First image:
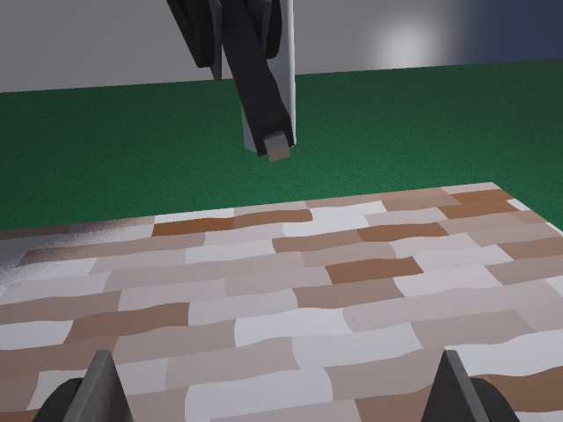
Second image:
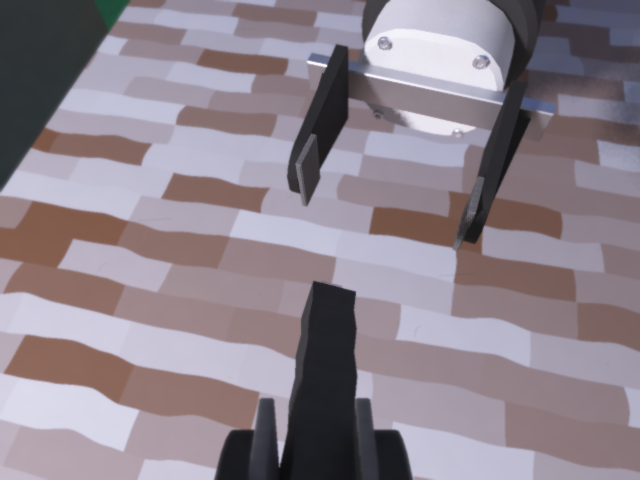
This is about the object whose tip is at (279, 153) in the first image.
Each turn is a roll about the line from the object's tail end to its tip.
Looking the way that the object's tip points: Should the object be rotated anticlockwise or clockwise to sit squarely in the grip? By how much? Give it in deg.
15° anticlockwise

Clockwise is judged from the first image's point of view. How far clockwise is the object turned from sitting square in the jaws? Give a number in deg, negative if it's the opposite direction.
-15

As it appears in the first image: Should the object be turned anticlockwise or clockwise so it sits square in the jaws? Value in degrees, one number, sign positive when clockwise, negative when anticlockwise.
+15

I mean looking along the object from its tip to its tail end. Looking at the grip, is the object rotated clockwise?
no
